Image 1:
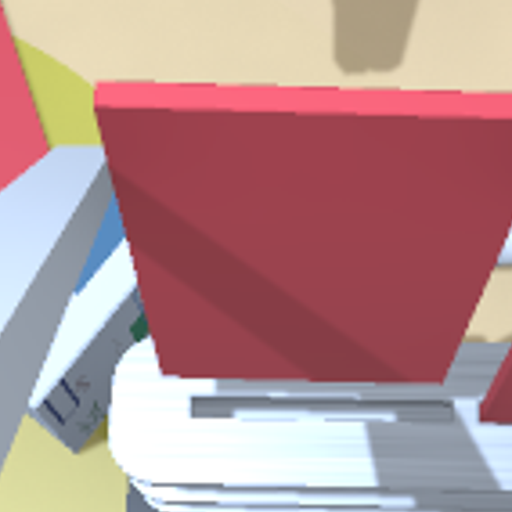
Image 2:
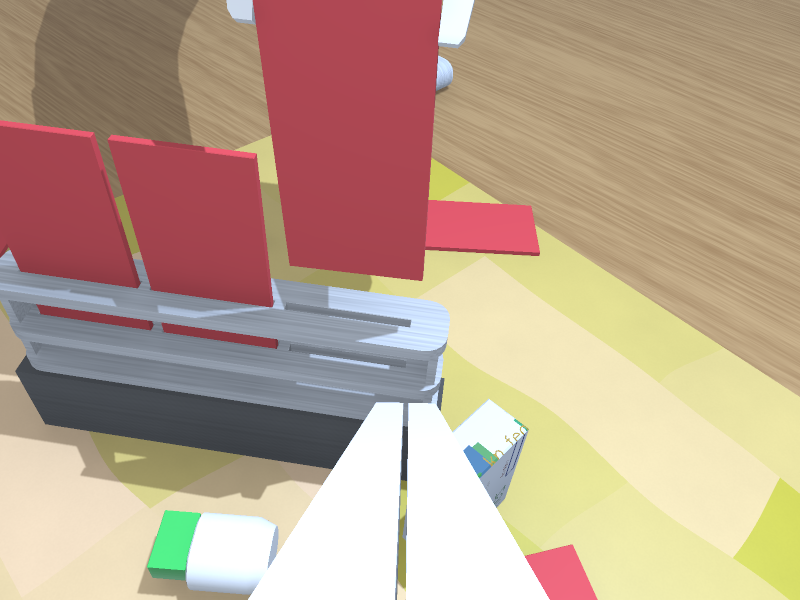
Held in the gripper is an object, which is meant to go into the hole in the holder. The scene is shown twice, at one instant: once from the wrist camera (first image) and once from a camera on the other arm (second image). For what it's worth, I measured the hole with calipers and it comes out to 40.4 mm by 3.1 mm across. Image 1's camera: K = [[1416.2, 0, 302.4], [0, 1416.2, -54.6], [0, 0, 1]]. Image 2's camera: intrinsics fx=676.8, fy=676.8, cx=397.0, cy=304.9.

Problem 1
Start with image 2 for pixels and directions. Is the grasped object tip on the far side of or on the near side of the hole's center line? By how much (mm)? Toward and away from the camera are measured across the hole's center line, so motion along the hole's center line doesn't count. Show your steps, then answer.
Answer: Lower end at (356, 270), hole at (347, 314)
Gap along the axis ≈ 20.6 mm
Pushed straight in, it lands at (355, 318)
Its miss has a component of 3.6 px to the near side
Scale that way ≈ 2.3 px/mm
Offset = 3.6 / 2.3 = 1.6 mm
=> 1.6 mm to the near side
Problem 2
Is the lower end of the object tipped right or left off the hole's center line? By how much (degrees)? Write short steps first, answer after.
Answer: Lower end at (356, 270)
50 mm back along its center line: (350, 124)
If it were straight, that would be at (358, 121)
The difference has a component of 7.5 px left
At about 4.14 px/mm, that's 7.5 / 4.14 = 1.8 mm
Its rear end leans asin(1.8 / 50) = 2° that way, so its lower end points right
=> 2° right
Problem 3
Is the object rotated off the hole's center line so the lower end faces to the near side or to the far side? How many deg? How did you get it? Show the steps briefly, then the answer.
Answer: Lower end at (356, 270)
50 mm back along its center line: (350, 124)
If it were straight, that would be at (358, 121)
The difference has a component of 3.3 px to the near side
At about 2.22 px/mm, that's 3.3 / 2.22 = 1.5 mm
Its rear end leans asin(1.5 / 50) = 2° that way, so its lower end points to the far side
=> 2° to the far side
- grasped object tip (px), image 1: (302, 372)
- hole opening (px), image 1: (321, 408)
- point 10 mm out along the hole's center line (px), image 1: (321, 395)
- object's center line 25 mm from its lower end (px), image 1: (306, 323)
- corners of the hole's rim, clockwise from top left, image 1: (191, 395), (452, 401), (452, 422), (190, 416)
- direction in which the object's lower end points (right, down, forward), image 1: [-0.02, 0.51, 0.86]
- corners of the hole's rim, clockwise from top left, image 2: (286, 302), (410, 319), (409, 326), (284, 308)
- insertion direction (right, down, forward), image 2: [-0.05, 0.69, 0.72]
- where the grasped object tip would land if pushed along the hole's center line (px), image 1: (303, 401)
